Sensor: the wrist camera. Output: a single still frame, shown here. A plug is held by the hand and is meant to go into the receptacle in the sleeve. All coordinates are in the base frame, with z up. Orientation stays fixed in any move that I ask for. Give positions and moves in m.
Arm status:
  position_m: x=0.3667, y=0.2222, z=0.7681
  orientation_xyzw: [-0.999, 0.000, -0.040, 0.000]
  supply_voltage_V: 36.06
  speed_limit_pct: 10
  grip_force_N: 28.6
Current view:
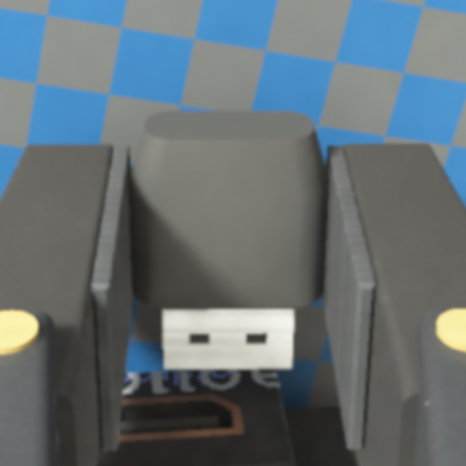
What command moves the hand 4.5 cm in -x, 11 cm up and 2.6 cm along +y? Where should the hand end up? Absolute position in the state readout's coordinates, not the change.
x=0.3217, y=0.2482, z=0.8781
